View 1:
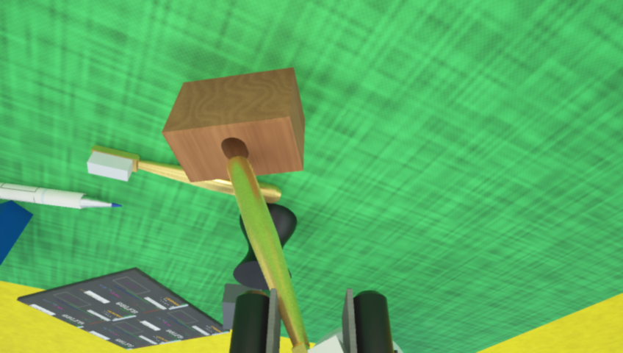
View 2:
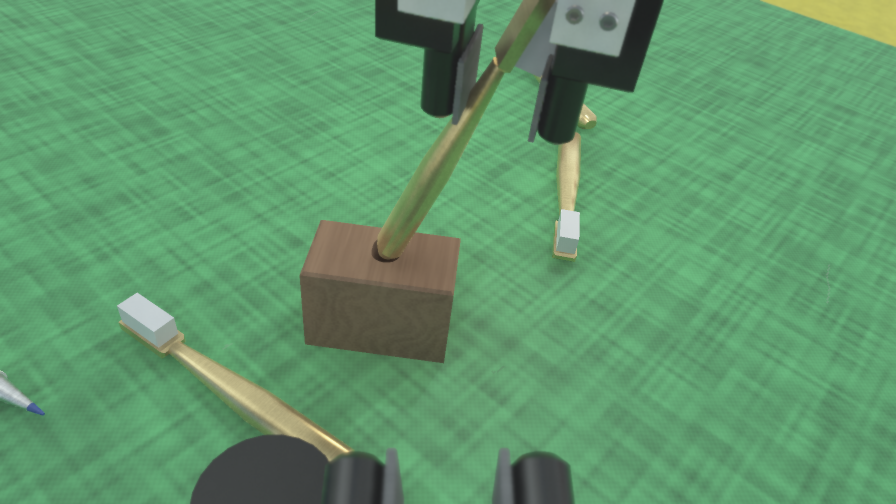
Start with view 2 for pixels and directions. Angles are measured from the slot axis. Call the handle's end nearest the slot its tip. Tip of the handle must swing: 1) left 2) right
2
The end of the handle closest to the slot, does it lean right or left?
It leans left.
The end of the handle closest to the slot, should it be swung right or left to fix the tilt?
It should be swung right.
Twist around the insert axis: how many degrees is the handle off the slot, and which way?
9°, counterclockwise
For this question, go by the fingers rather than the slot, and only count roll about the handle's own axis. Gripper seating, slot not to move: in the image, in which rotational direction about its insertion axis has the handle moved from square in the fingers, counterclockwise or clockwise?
Counterclockwise
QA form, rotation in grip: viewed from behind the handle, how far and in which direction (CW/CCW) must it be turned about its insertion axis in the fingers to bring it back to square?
18° CW
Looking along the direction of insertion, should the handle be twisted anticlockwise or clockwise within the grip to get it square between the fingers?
clockwise
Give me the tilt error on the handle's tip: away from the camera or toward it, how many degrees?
Away from the camera, 4°
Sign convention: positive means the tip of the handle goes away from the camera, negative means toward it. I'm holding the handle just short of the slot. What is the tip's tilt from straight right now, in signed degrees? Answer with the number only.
4
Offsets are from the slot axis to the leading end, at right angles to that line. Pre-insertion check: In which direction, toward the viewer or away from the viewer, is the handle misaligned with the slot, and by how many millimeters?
Toward the viewer, 4.4 mm
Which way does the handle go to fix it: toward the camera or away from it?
Away from the camera, 4.4 mm.
